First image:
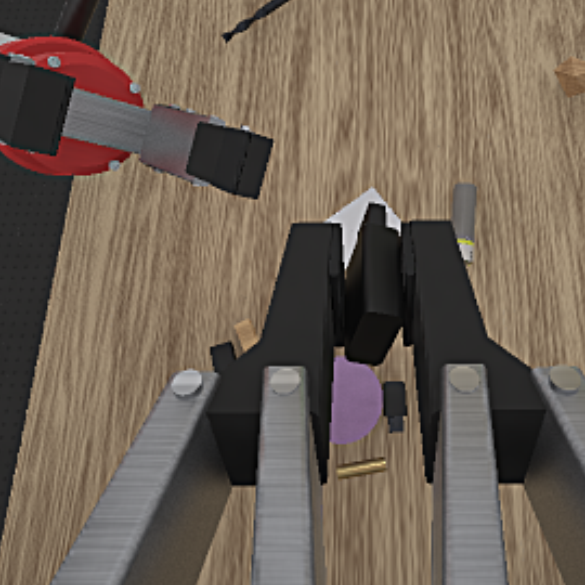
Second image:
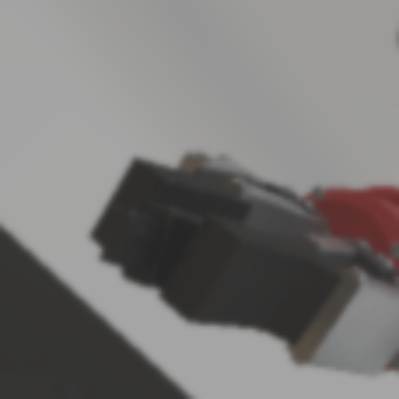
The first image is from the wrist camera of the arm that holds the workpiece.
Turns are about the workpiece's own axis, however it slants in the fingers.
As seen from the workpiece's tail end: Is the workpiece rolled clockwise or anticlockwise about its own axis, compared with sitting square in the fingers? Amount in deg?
17° clockwise
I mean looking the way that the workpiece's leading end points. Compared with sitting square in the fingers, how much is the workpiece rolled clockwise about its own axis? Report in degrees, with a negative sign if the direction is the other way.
17
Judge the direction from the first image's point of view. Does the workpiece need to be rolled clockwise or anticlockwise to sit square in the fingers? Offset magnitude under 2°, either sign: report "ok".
Anticlockwise
